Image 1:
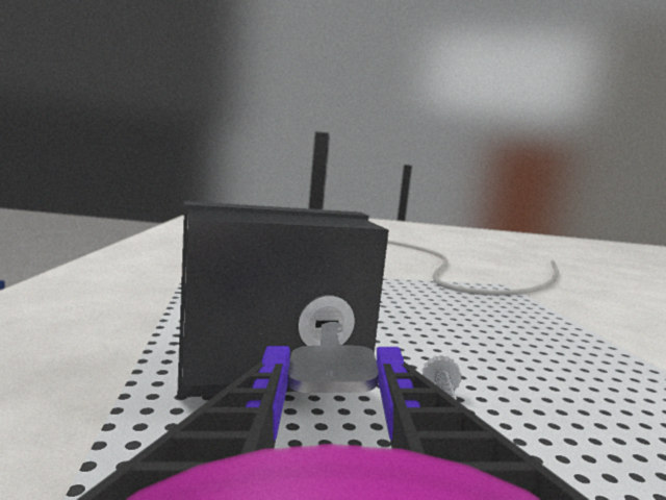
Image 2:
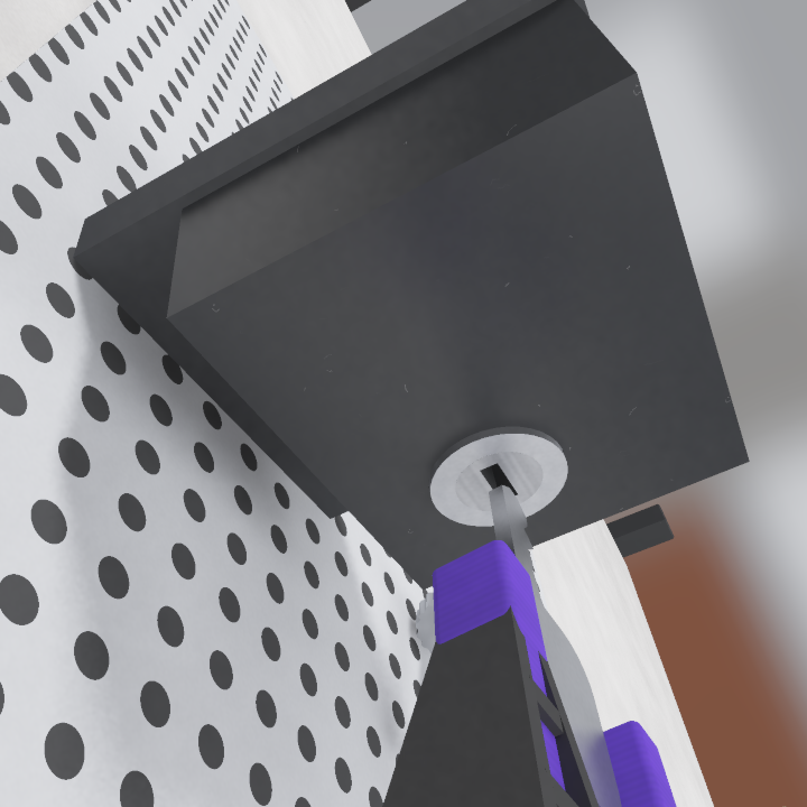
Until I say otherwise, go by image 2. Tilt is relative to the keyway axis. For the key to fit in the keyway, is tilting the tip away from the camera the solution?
No
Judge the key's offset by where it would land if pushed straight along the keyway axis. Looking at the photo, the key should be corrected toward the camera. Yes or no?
Yes
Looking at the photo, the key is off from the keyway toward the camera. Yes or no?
No
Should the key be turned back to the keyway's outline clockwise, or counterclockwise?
clockwise
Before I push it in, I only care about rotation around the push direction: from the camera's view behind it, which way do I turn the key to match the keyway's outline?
Clockwise
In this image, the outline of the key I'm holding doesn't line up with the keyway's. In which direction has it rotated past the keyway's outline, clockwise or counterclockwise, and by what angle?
Counterclockwise, 5°.
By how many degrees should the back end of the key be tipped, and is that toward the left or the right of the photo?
3°, toward the right.
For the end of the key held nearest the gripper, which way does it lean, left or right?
left
